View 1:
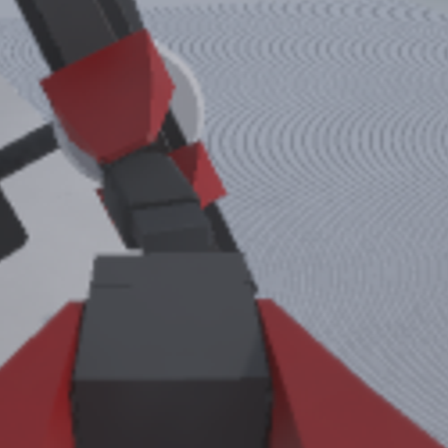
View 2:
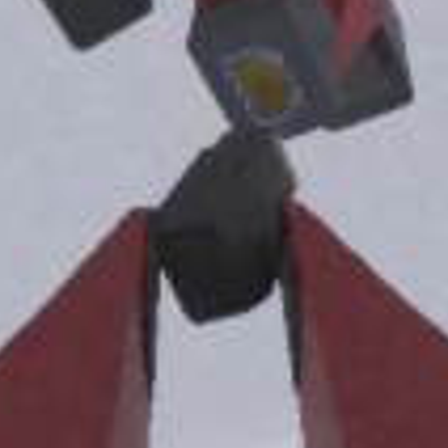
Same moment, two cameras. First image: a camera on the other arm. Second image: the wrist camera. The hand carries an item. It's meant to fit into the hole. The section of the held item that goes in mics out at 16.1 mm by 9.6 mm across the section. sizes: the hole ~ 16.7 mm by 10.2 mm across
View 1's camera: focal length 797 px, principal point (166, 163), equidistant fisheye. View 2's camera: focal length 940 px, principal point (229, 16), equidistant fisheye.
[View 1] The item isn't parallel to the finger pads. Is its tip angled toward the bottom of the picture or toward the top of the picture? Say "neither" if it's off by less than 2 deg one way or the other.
Down
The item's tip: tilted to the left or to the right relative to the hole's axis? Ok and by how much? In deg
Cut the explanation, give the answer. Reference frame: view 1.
16 deg right
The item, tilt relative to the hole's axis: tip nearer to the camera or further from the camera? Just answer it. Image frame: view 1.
Further
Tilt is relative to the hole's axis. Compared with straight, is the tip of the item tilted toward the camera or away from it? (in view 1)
The tip is tilted 4° away from the camera.
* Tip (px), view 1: (177, 246)
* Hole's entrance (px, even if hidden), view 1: (170, 302)
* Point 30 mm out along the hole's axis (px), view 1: (169, 236)
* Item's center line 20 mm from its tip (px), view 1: (153, 208)
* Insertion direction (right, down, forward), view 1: [0.00, 0.36, -0.93]
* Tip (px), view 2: (264, 163)
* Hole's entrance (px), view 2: (265, 84)
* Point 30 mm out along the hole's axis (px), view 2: (258, 173)
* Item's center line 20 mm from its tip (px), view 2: (237, 210)
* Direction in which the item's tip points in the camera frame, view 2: [0.25, -0.24, 0.94]
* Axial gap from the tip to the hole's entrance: 24.7 mm
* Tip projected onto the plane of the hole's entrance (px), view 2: (269, 91)
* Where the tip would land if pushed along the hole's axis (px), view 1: (179, 302)
